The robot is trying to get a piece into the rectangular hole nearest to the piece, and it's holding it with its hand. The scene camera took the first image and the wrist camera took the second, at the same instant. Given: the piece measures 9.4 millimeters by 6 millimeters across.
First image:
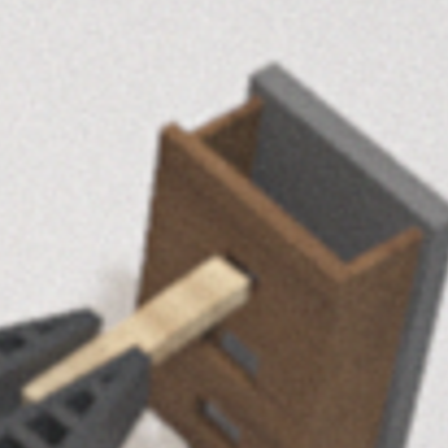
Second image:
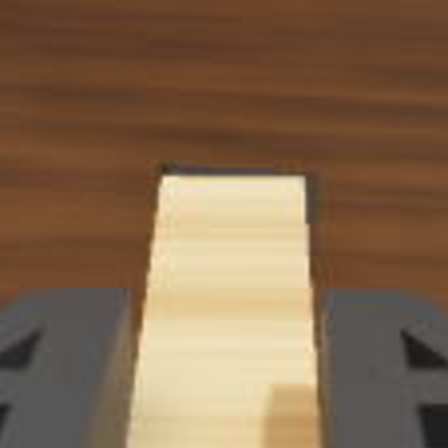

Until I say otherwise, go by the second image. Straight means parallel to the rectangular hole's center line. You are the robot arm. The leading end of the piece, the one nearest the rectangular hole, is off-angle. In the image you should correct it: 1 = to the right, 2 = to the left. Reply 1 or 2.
1
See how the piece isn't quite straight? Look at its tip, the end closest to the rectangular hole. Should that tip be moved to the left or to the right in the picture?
Right
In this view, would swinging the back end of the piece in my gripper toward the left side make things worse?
No
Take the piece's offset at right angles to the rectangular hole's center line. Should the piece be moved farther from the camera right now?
Yes
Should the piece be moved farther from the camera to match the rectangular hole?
Yes
